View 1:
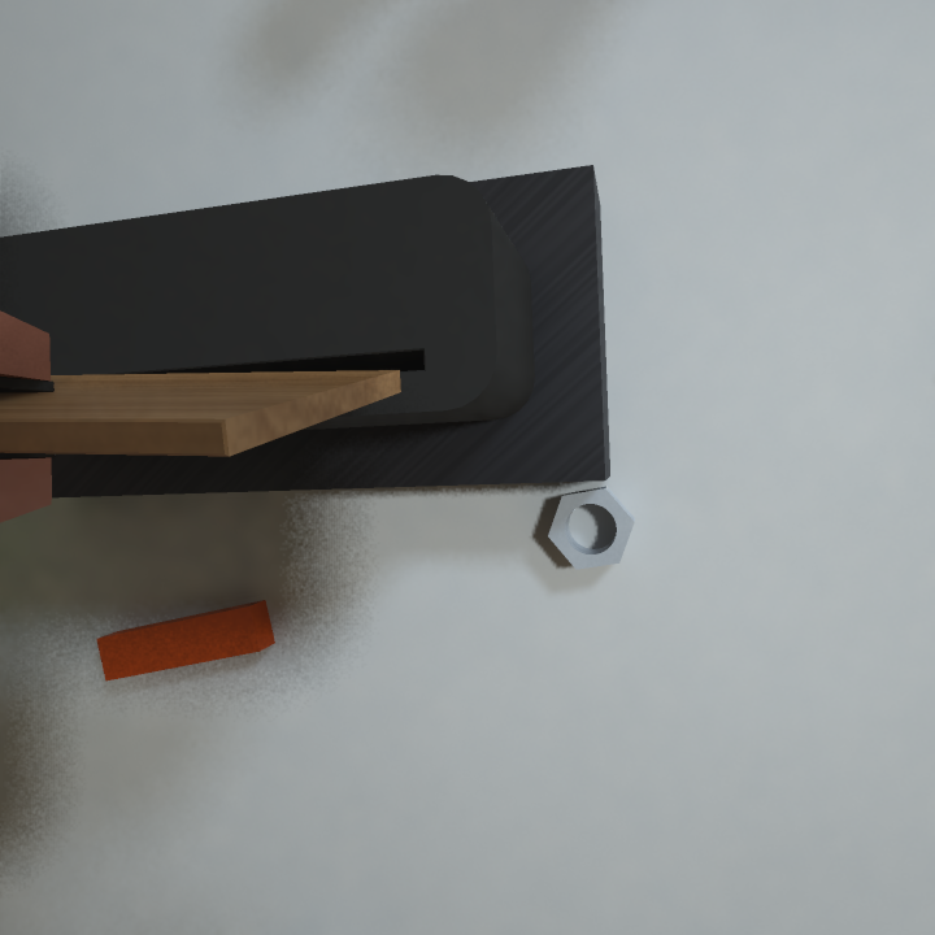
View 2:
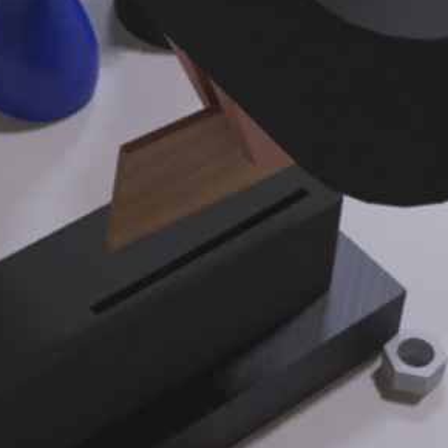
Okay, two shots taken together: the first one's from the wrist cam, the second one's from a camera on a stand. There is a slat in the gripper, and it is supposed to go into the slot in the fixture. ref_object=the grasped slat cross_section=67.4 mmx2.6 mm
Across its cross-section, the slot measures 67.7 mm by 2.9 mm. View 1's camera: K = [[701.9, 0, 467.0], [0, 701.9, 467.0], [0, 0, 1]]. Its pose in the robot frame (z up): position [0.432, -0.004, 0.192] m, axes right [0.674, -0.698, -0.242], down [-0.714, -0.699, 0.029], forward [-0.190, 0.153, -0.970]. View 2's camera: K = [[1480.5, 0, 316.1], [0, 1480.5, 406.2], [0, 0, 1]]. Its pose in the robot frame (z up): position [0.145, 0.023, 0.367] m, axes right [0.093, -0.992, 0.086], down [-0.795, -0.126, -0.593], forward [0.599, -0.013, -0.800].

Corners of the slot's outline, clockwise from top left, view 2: (89, 307), (302, 187), (310, 194), (96, 315)
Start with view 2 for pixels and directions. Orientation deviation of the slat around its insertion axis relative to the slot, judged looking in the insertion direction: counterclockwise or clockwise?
clockwise
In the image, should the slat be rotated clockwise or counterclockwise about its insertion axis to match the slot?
counterclockwise
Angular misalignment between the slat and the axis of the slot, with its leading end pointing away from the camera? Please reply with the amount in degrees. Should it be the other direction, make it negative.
+9
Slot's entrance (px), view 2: (204, 248)
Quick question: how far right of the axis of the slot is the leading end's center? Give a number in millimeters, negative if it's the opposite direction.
+5.0
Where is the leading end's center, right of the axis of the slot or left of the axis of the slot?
Right
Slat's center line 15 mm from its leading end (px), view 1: (64, 398)
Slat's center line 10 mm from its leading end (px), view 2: (233, 166)
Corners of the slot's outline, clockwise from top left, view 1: (45, 380), (423, 349), (423, 369), (46, 397)
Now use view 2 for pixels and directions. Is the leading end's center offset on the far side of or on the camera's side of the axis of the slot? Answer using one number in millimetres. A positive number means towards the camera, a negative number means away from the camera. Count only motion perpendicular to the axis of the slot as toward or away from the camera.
+0.2
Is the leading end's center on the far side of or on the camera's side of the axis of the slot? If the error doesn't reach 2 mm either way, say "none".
none
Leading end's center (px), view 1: (154, 383)
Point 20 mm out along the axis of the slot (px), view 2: (206, 191)
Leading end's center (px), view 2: (227, 191)
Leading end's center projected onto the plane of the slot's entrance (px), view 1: (242, 395)
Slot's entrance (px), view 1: (220, 375)
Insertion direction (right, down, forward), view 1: [0.24, -0.03, 0.97]
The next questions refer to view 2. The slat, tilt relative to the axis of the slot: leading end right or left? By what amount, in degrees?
7° left
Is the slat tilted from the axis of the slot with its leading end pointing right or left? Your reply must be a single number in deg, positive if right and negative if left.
-7
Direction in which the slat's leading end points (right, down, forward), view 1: [0.23, -0.22, 0.95]
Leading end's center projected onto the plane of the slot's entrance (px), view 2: (224, 250)
